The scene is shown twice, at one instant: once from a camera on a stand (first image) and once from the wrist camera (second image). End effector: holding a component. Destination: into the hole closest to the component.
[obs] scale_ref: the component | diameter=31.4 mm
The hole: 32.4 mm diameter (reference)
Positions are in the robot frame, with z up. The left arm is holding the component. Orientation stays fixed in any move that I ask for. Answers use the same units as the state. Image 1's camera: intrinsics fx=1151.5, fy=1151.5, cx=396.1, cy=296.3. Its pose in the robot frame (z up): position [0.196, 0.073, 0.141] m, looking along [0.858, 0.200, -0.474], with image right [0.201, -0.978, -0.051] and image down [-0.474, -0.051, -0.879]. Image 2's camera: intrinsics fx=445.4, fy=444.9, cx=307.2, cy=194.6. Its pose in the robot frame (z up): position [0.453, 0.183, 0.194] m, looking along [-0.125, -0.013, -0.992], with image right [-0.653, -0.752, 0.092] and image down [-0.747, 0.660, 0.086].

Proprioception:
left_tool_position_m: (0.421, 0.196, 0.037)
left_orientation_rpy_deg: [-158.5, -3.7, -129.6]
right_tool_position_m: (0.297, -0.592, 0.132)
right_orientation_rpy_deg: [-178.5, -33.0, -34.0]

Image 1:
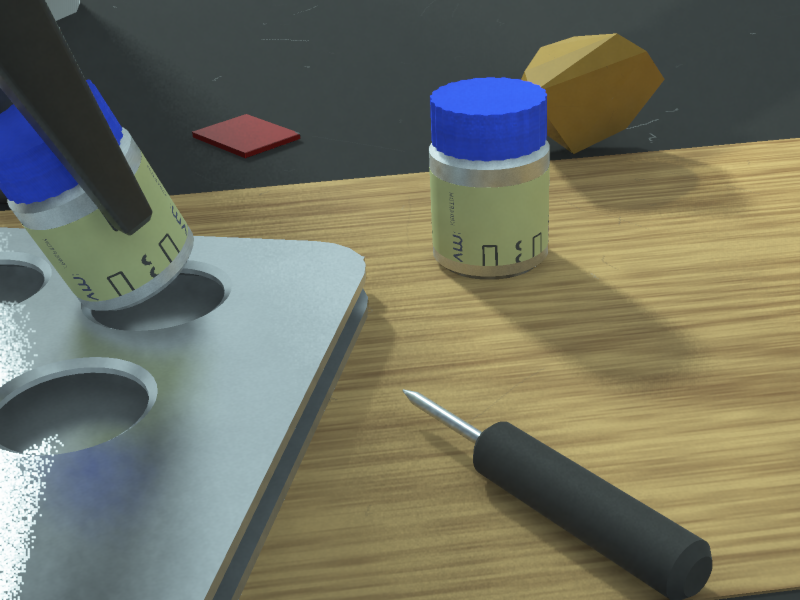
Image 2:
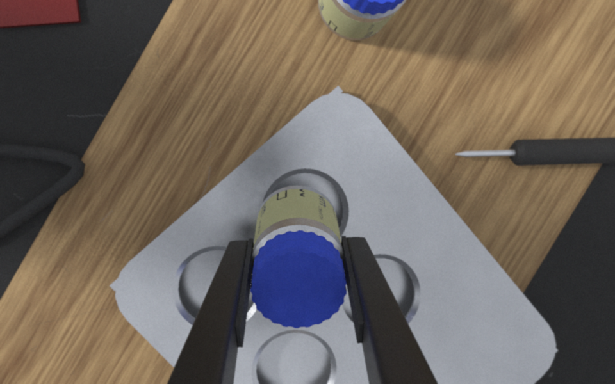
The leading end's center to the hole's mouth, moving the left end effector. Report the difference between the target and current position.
(-0.001, -0.004, -0.005)
